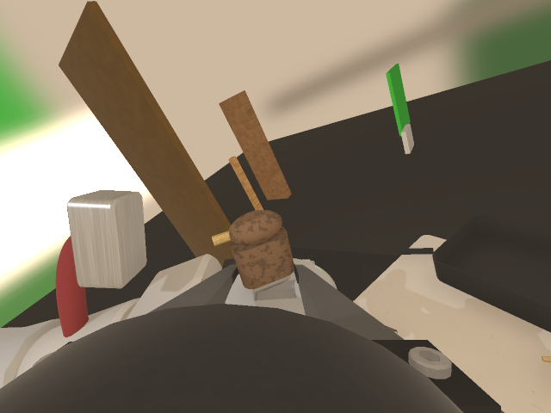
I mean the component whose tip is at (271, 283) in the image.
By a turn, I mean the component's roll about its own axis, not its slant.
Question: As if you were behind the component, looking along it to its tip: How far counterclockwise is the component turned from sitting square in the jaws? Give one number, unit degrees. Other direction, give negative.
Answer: 18
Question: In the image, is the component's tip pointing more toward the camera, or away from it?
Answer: Away
